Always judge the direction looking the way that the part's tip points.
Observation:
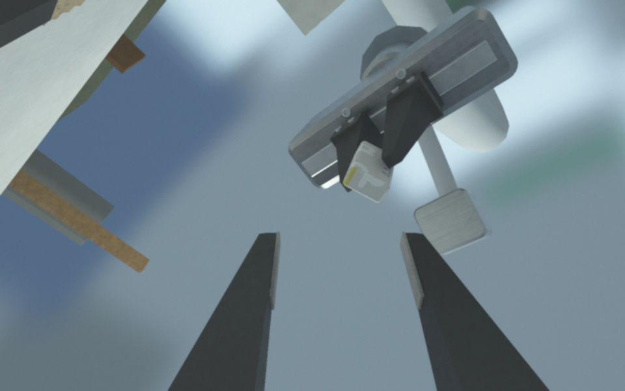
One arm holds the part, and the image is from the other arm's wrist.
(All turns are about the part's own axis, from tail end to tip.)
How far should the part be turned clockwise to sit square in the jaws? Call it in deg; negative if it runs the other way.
-27
